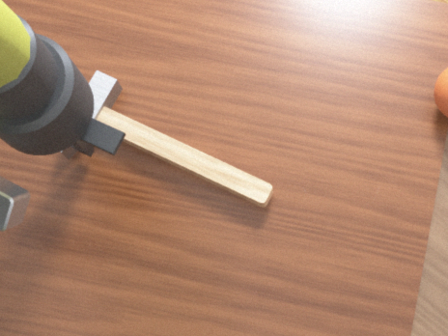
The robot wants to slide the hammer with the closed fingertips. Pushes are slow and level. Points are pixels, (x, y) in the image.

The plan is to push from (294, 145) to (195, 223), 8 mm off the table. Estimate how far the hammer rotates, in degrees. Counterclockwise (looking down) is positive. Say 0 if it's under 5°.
-27
